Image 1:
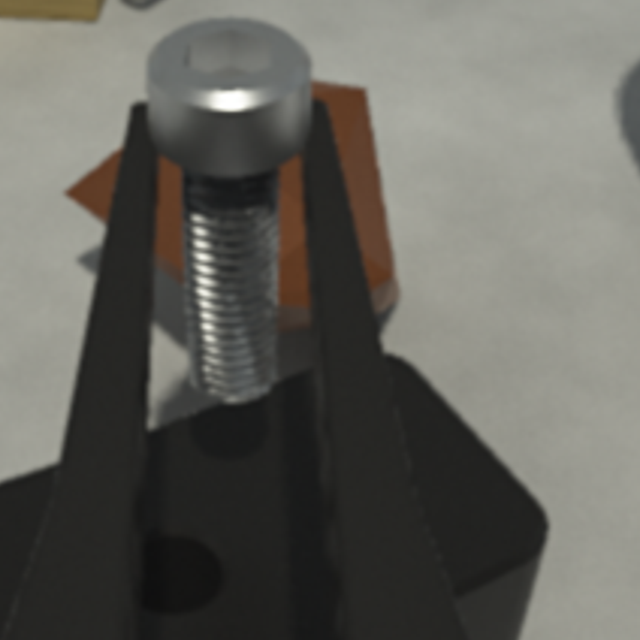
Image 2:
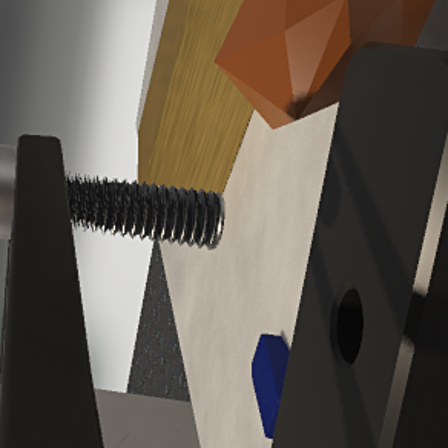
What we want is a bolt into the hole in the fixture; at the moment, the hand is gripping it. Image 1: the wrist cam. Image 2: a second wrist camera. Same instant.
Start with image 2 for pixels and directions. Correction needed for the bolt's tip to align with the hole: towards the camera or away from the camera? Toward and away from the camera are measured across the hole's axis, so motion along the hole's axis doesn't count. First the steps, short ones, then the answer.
Image 2: tip at (217, 220), hole at (345, 324)
Image 1: tip at (232, 373), hole at (172, 569)
Let g be the gap along the axis, d the offset away from image 2's camera, and s the offset downward in image 2
s ≈ -13.6 mm
In image 2 it looks 20.3 mm out along the axis: 0.93 g + 0.37 d + 0.02 s = 20.3
In image 1 it looks 8.1 mm across the axis (right is positive): -0.65 d - 0.76 s = 8.1
Solving: g = 20.8 mm, d = 3.4 mm
Final answer: Towards
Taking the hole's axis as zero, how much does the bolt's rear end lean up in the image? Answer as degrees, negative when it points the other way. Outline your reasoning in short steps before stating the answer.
Tip at (217, 220)
30 mm back along its center line: (38, 196)
If it were straight, that would be at (38, 196)
The difference has a component of 0.0 px down in the image
At about 6.01 px/mm, that's 0.0 / 6.01 = 0.0 mm
Its rear end leans asin(0.0 / 30) = 0° that way
Final answer: 0
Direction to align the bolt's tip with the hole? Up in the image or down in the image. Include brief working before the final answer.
Tip at (217, 220), hole at (345, 324)
Gap along the axis ≈ 20.8 mm
Pushed straight in, it lands at (343, 238)
Its miss has a component of 85.6 px up in the image
Scale that way ≈ 6.28 px/mm
Offset = 85.6 / 6.28 = 13.6 mm
Final answer: Down
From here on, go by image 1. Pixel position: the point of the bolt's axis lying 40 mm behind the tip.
(228, 71)
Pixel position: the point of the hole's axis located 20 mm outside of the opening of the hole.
(165, 460)
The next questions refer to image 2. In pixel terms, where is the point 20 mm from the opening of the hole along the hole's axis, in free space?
(219, 307)
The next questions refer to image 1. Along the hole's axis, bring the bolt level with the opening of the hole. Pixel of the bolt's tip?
(233, 490)
